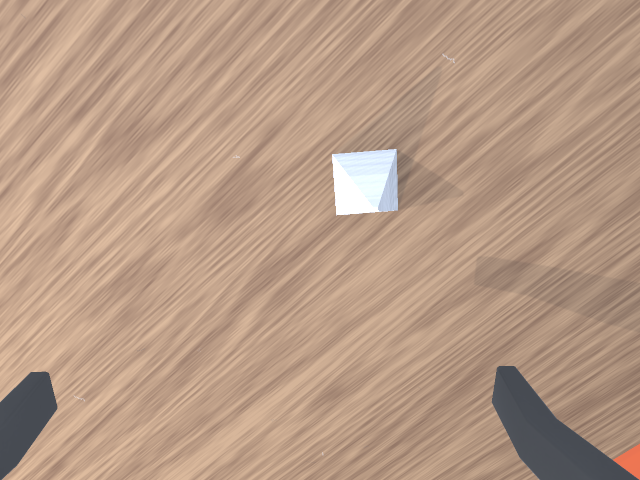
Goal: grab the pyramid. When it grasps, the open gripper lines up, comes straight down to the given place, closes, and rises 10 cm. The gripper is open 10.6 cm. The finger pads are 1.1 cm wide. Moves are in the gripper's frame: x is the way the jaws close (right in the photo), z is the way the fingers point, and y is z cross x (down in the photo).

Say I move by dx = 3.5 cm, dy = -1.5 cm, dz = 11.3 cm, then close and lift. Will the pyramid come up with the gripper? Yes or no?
Yes

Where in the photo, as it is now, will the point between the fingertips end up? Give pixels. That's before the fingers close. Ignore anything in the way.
(370, 193)

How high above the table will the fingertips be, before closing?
1.3 cm
